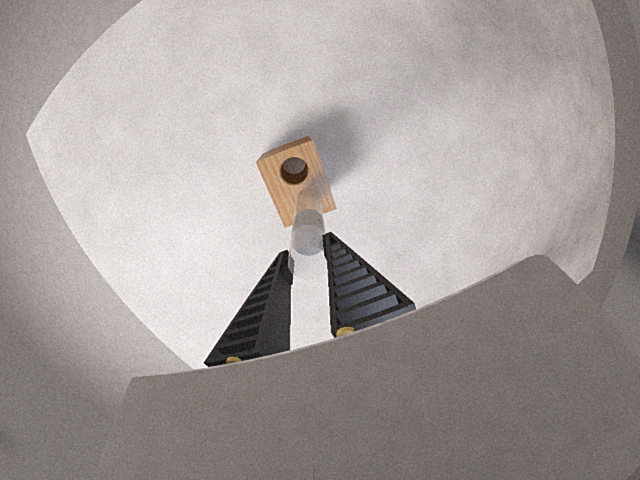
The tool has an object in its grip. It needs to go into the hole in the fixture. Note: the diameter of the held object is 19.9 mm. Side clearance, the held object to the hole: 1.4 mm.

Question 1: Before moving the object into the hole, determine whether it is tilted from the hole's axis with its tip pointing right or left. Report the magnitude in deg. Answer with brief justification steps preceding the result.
Tip at (308, 199)
50 mm back along its center line: (308, 226)
If it were straight, that would be at (314, 224)
The difference has a component of 5.7 px left
At about 1.61 px/mm, that's 5.7 / 1.61 = 3.5 mm
Its tail end leans asin(3.5 / 50) = 4° that way, so its tip points right
Answer: Right, 4°

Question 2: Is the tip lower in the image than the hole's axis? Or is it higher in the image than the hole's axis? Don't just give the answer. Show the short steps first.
Tip at (308, 199), hole at (294, 170)
Gap along the axis ≈ 9.0 mm
Pushed straight in, it lands at (308, 196)
Its miss has a component of 25.8 px down in the image
Scale that way ≈ 1.17 px/mm
Offset = 25.8 / 1.17 = 22.1 mm
Answer: Lower

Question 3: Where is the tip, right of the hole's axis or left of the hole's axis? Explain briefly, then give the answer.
Tip at (308, 199), hole at (294, 170)
Gap along the axis ≈ 9.0 mm
Pushed straight in, it lands at (308, 196)
Its miss has a component of 12.9 px right
Scale that way ≈ 1.22 px/mm
Offset = 12.9 / 1.22 = 10.6 mm
Answer: Right

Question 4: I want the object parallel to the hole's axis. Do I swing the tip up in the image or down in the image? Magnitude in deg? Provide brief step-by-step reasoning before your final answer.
Tip at (308, 199)
50 mm back along its center line: (308, 226)
If it were straight, that would be at (314, 224)
The difference has a component of 1.9 px down in the image
At about 1.47 px/mm, that's 1.9 / 1.47 = 1.3 mm
Its tail end leans asin(1.3 / 50) = 1° that way, so its tip points up in the image
Answer: Down, 1°
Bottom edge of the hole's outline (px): (294, 184)
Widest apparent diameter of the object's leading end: 22 px
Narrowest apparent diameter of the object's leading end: 21 px
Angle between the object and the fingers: 0°
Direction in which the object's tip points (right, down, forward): [-0.04, -0.49, 0.87]
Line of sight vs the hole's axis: 12°
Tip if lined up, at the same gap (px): (294, 173)
